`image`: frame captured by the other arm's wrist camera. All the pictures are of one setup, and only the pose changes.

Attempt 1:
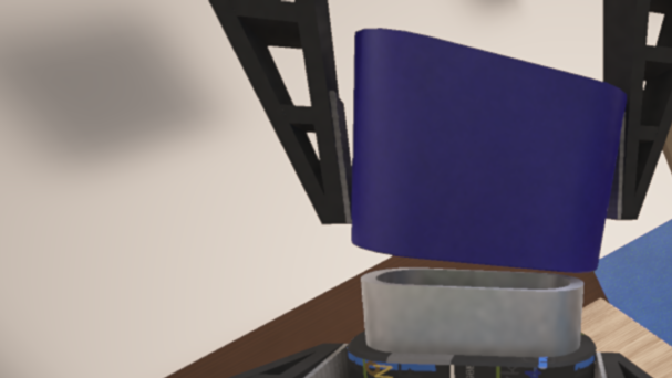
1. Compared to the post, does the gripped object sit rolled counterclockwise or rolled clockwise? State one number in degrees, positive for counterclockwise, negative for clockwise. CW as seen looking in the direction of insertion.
16

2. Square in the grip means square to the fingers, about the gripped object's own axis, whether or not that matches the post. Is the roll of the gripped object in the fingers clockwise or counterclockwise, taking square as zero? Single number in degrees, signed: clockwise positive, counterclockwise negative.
0

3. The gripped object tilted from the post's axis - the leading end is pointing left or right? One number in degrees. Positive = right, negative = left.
-6

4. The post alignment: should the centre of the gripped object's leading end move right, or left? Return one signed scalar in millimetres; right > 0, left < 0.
-1
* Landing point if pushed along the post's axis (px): [483, 273]

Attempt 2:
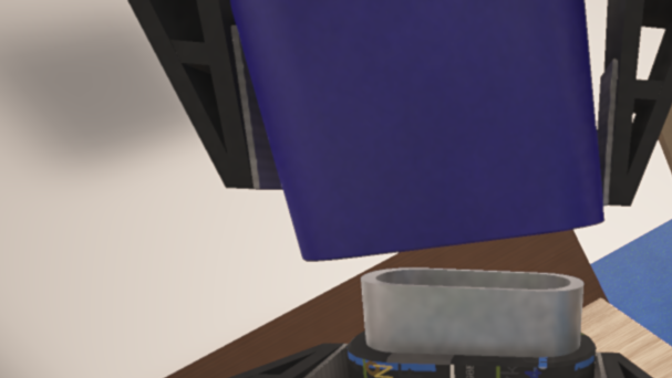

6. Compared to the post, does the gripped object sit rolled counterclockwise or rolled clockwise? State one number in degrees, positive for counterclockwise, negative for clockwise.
5

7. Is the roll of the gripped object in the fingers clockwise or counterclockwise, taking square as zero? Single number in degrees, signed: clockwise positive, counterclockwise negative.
0

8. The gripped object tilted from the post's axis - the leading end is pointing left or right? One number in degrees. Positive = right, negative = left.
9

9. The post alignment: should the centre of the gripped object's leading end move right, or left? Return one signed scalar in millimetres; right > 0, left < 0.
2
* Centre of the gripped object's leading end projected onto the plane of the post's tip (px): [462, 288]

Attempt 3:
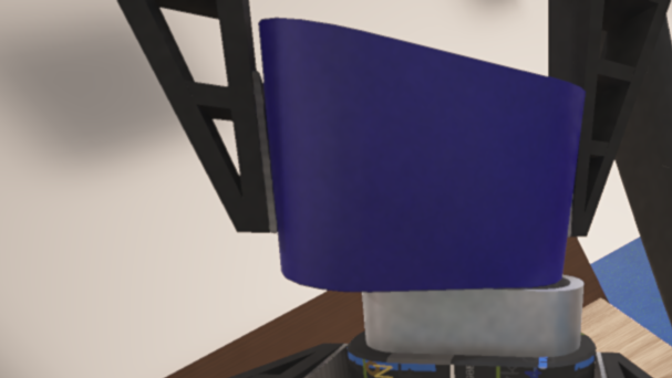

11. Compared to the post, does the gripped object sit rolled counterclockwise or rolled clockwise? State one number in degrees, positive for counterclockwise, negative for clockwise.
28

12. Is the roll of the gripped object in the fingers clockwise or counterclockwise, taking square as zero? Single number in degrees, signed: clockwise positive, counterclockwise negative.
0

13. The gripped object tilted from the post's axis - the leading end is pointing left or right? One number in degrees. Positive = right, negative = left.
-4

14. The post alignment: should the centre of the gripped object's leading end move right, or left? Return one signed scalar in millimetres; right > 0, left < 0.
7
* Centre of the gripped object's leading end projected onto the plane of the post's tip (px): [438, 280]
